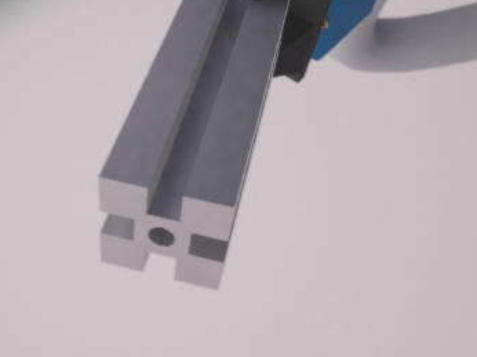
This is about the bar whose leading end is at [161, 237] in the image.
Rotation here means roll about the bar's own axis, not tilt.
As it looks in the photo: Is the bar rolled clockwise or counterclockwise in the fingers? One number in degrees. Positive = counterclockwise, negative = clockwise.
3.9
